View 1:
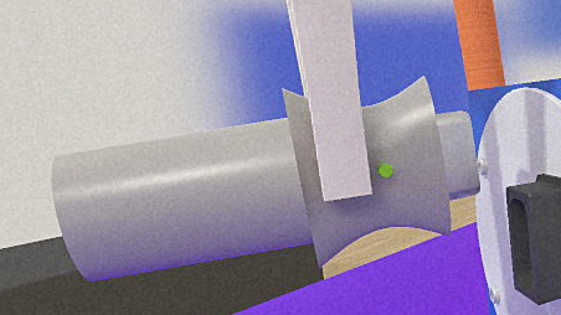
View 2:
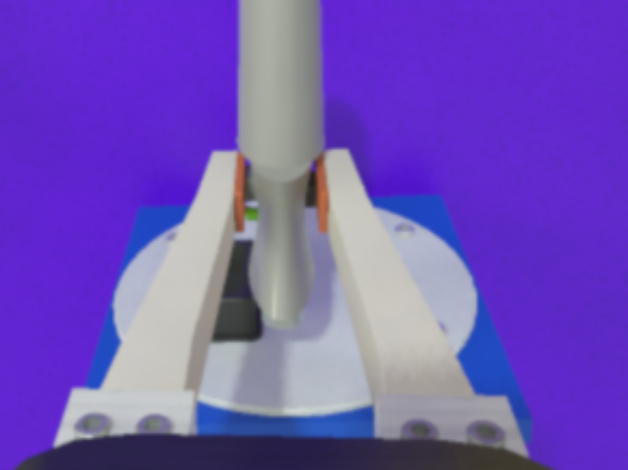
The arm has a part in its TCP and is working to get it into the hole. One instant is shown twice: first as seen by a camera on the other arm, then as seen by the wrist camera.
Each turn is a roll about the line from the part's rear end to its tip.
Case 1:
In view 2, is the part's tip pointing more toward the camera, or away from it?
Away

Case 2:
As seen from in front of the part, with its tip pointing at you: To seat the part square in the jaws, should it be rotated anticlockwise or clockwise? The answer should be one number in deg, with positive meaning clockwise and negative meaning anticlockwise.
0
